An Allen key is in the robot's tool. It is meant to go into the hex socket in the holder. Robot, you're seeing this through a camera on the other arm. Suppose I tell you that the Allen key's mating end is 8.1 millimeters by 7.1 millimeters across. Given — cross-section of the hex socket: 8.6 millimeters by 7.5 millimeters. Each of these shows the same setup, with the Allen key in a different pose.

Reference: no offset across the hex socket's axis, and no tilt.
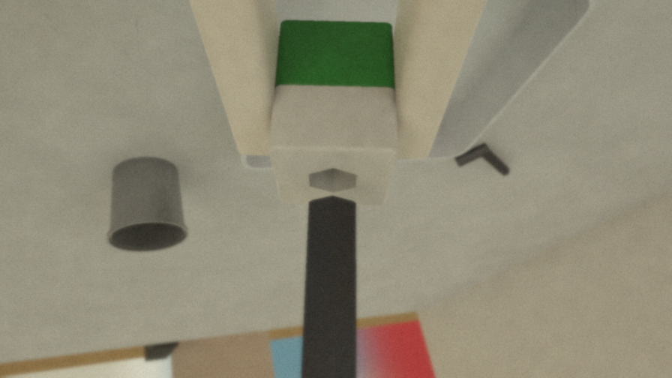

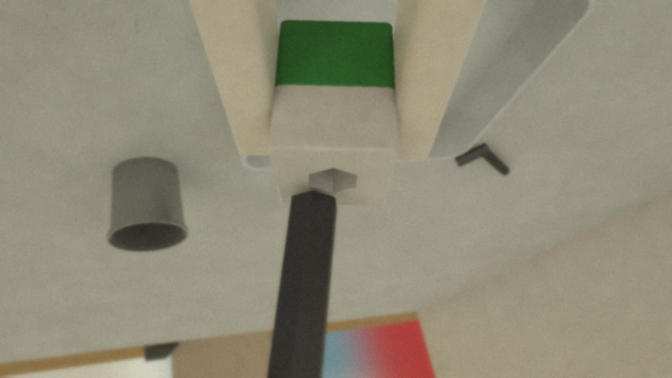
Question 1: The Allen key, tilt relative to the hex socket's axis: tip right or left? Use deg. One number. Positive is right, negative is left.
4
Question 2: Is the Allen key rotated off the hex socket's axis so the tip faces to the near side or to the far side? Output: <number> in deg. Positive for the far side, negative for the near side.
0
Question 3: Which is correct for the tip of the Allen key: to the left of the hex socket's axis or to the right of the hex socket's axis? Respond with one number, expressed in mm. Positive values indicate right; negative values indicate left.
-3
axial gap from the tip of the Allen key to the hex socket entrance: 1 mm

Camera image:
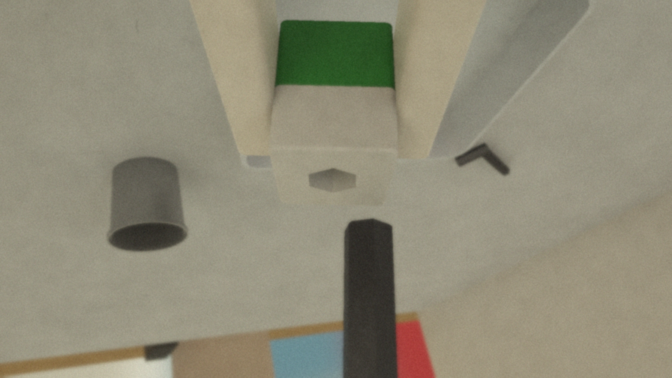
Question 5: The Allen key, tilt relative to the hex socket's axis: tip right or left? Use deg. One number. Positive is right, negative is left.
0
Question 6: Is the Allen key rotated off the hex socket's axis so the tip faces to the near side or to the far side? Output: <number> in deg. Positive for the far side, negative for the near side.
0
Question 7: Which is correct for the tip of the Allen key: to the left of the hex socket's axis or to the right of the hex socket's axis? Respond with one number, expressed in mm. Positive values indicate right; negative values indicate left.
6
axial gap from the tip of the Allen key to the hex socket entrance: 5 mm

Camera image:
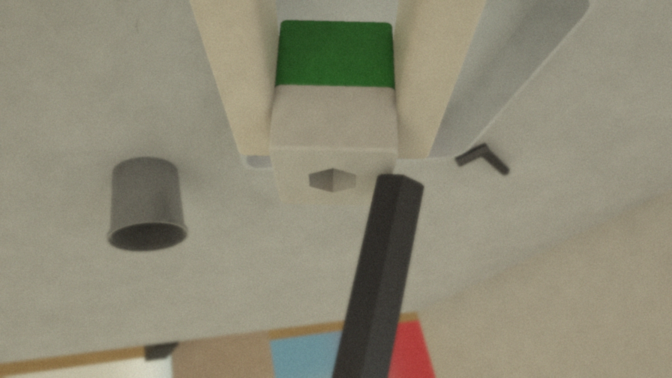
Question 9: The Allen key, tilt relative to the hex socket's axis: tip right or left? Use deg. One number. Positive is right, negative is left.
13
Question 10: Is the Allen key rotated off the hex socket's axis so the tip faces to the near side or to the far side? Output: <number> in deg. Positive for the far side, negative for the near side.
-5
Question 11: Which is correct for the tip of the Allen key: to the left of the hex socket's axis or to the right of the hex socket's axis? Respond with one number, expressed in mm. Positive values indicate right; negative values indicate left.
10
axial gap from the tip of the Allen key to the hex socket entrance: 1 mm

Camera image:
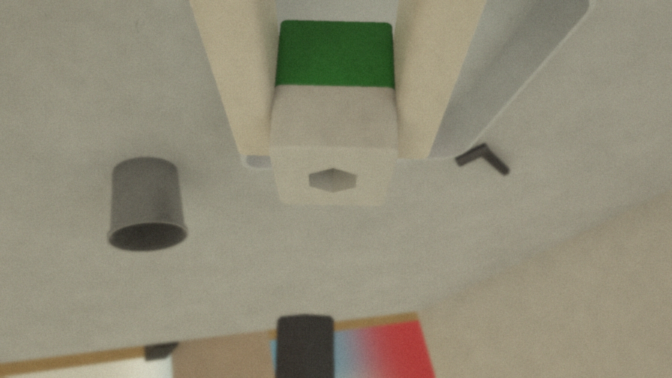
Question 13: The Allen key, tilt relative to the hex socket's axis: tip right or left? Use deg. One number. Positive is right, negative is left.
-2
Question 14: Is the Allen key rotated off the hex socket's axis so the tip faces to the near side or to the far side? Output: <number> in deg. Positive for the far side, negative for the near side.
-2
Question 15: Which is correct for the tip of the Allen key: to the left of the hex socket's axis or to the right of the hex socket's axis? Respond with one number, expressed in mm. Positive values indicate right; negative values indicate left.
-3
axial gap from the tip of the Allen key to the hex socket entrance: 22 mm

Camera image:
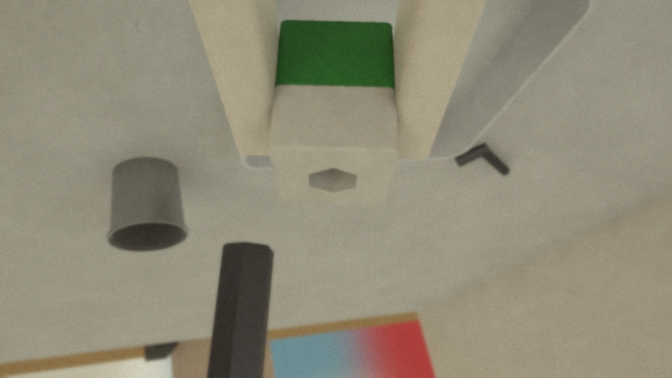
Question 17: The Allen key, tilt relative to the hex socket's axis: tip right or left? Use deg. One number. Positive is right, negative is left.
1
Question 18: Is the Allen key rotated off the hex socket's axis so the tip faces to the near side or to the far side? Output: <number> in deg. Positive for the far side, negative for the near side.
-9
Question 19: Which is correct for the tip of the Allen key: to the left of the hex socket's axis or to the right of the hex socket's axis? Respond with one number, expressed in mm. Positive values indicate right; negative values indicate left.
-12
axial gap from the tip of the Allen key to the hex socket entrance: 10 mm

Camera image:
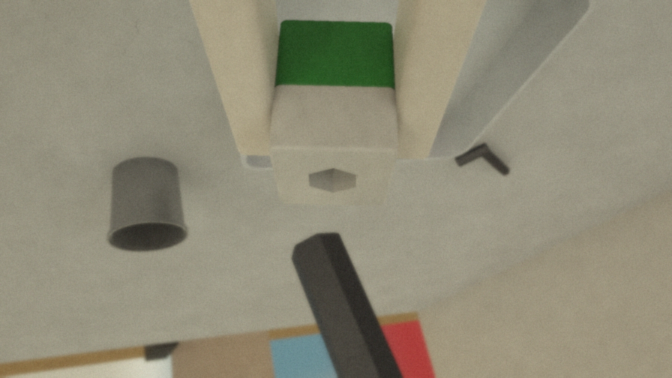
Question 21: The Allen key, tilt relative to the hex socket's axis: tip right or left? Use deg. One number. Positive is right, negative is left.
-24
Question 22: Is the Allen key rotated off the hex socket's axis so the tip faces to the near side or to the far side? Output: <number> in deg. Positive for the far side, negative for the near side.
1
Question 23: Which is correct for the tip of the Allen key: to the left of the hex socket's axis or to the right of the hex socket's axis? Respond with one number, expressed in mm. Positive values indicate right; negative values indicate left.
-3
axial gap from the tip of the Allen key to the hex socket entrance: 10 mm
